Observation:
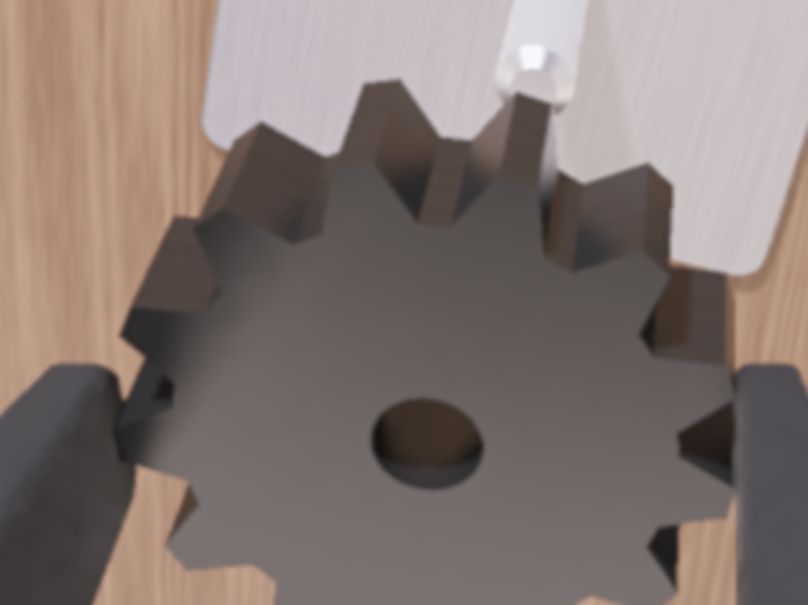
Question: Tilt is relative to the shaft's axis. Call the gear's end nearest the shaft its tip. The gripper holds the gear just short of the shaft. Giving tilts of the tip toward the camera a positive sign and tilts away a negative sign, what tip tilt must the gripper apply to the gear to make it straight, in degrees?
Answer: -3°
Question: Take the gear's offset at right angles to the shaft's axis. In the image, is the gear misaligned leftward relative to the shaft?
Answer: Yes
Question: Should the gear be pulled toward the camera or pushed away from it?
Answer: pushed
